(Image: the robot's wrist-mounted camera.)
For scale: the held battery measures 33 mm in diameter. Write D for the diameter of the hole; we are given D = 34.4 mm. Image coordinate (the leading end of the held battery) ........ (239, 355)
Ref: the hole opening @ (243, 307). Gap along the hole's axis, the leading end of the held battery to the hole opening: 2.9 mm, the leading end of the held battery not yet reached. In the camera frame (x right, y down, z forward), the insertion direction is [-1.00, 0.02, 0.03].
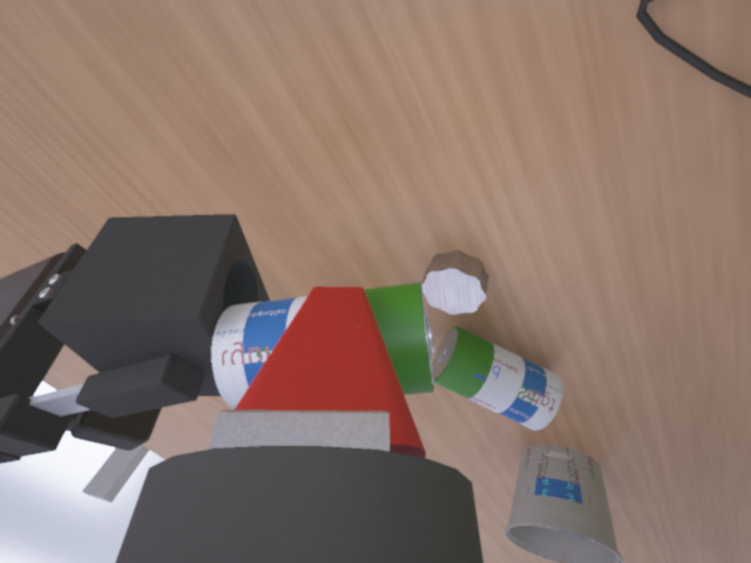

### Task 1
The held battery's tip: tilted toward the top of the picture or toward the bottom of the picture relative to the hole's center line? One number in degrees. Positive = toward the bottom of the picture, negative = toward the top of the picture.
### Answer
5
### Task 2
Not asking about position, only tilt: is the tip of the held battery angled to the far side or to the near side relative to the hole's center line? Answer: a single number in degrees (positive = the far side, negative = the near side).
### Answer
7
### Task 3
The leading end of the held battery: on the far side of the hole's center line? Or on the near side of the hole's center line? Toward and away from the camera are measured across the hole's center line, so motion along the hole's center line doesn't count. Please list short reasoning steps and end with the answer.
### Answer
Tip at (239, 355), hole at (243, 307)
Gap along the axis ≈ 2.9 mm
Pushed straight in, it lands at (230, 356)
Its miss has a component of 11.2 px to the near side
Scale that way ≈ 1.13 px/mm
Offset = 11.2 / 1.13 = 9.9 mm
=> near side
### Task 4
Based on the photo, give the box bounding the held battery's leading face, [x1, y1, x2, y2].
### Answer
[210, 305, 262, 409]
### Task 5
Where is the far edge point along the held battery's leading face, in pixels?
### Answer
(261, 352)
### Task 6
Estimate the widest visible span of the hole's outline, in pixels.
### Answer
97 px
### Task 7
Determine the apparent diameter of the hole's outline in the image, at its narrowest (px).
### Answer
36 px
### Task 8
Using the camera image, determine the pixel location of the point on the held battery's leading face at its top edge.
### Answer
(236, 305)
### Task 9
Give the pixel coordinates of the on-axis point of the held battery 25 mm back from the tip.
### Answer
(313, 348)
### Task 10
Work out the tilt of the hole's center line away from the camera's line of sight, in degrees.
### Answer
70°
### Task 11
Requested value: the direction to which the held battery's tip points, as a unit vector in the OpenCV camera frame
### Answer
[-0.98, 0.12, 0.14]
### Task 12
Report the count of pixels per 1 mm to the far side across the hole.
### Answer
1.0
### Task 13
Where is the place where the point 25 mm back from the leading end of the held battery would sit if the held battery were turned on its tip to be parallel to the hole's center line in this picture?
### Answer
(316, 354)
